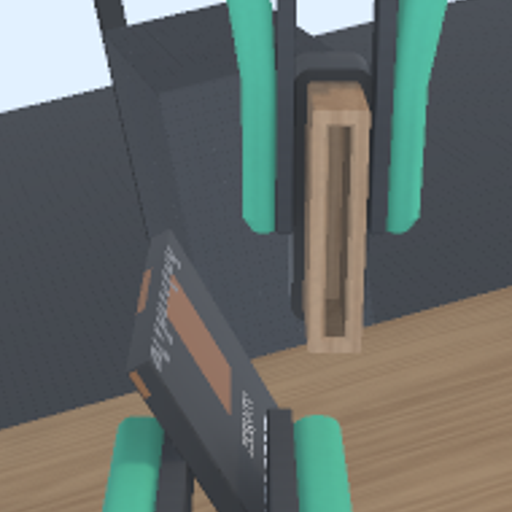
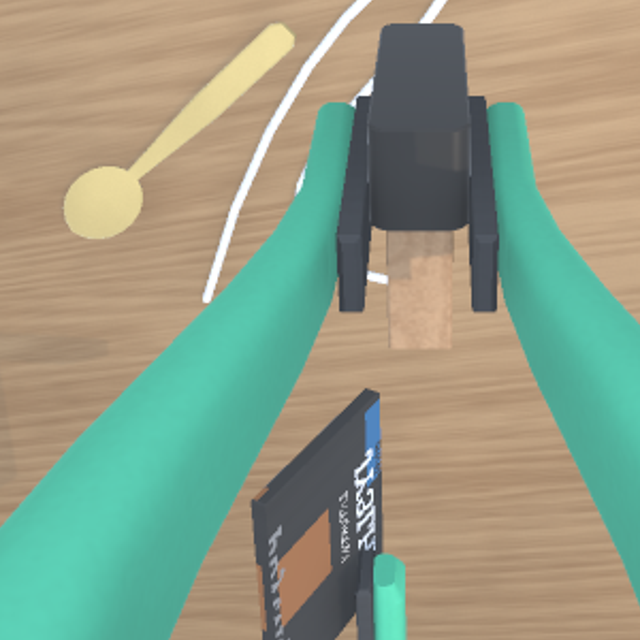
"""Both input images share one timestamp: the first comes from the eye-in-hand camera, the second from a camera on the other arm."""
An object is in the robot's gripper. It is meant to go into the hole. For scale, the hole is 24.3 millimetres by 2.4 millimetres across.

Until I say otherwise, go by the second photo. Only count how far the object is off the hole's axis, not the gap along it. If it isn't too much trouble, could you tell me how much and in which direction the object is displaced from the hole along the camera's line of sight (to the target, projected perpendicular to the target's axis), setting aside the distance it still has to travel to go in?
3.1 mm away from the camera

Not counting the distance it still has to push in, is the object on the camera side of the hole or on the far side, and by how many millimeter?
On the far side, 3.1 mm.

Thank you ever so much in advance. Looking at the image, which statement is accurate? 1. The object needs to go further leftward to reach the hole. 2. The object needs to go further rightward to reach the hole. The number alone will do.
2
